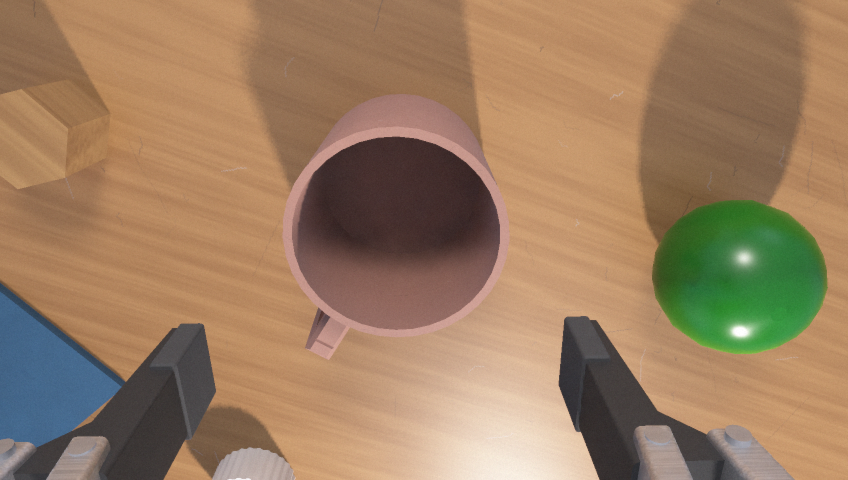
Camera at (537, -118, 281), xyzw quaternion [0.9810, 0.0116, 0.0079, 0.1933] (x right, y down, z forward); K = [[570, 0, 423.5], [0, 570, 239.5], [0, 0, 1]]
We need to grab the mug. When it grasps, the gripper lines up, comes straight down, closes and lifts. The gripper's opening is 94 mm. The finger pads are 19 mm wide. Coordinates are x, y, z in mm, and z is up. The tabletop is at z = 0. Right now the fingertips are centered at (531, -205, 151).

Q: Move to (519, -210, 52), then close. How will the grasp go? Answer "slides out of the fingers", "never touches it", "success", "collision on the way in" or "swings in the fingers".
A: collision on the way in
